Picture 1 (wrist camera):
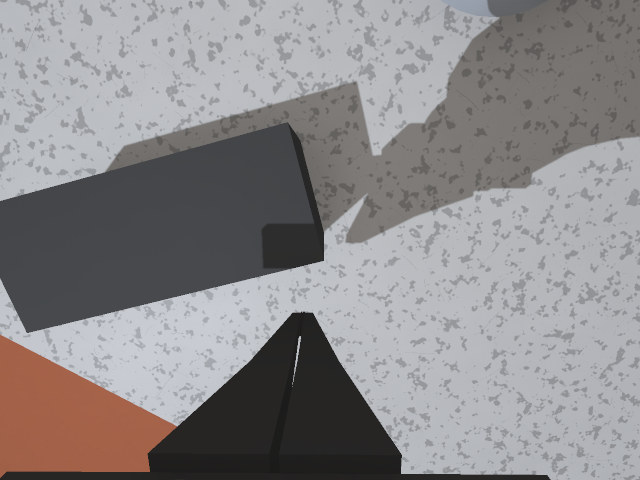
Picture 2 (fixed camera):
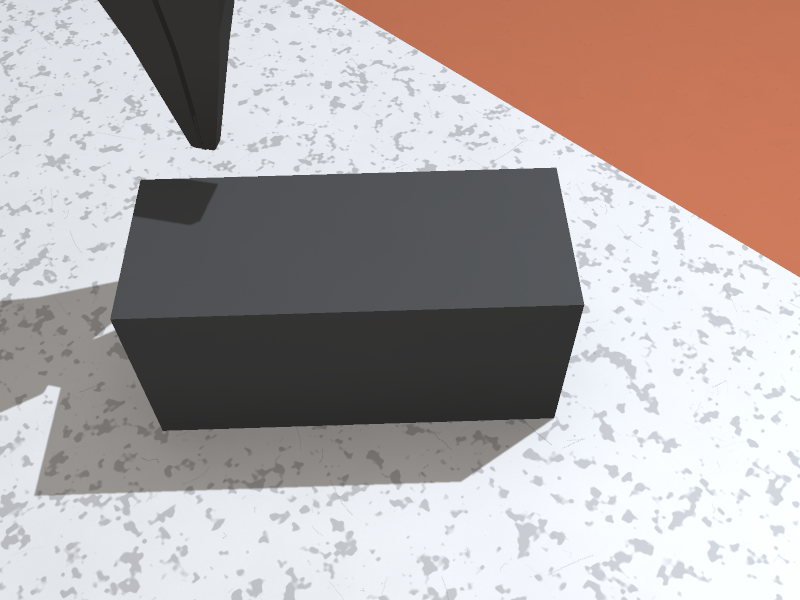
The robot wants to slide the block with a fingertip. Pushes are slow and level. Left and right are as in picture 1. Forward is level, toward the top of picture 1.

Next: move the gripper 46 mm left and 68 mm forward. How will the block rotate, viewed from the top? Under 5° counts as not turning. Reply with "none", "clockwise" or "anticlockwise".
anticlockwise

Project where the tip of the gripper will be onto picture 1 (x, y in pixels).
(195, 172)

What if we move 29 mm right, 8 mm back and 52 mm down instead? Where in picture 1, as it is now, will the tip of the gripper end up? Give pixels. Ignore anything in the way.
(352, 291)

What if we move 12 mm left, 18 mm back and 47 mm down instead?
(290, 309)

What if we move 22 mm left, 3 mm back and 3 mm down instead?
(258, 318)

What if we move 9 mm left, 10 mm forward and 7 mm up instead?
(283, 301)

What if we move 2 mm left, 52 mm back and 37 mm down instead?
(304, 366)

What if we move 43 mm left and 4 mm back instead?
(215, 322)

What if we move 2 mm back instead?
(303, 320)

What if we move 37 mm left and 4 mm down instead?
(229, 312)
